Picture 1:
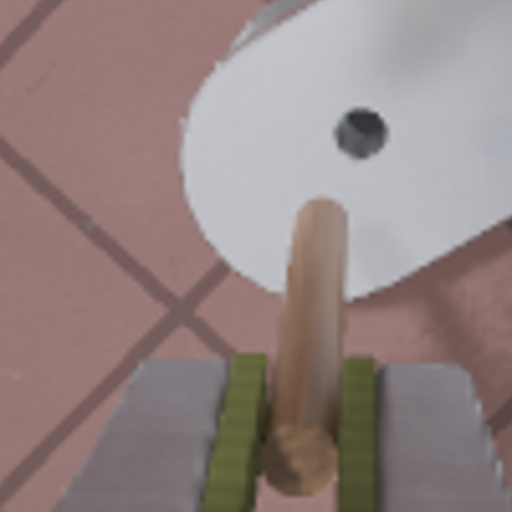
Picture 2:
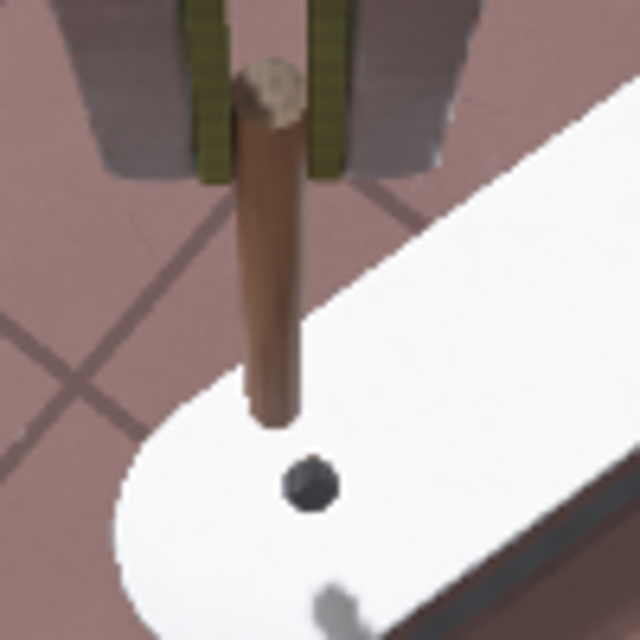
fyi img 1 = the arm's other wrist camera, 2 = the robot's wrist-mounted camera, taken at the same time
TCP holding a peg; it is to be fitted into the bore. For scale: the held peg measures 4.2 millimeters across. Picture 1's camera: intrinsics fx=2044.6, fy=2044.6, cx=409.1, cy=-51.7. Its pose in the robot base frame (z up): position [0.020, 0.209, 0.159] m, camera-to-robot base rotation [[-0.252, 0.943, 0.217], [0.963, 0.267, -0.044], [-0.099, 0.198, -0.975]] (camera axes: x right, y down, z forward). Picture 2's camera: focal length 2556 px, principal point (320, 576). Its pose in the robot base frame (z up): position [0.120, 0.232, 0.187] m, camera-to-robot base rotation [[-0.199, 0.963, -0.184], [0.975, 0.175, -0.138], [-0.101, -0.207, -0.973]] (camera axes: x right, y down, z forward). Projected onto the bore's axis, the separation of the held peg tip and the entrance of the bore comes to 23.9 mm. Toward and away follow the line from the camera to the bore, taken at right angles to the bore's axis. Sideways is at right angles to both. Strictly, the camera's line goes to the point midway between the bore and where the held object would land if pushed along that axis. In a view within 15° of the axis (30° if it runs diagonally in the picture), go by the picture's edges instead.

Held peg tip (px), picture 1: (321, 224)
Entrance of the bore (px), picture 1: (361, 134)
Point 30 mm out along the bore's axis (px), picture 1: (310, 252)
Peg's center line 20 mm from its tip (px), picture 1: (314, 303)
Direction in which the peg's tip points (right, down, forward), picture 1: [-0.02, -0.13, 0.99]
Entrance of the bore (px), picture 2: (310, 484)
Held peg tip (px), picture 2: (274, 403)
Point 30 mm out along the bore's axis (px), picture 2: (265, 379)
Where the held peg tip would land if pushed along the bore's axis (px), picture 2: (309, 484)
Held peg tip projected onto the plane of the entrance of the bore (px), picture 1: (360, 134)
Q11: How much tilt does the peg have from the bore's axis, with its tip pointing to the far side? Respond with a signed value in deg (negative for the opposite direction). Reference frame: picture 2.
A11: -2
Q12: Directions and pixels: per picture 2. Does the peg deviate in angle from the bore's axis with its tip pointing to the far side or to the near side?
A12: Near side
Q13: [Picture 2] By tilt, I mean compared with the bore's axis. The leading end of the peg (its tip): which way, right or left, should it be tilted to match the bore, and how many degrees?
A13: Right, 8°
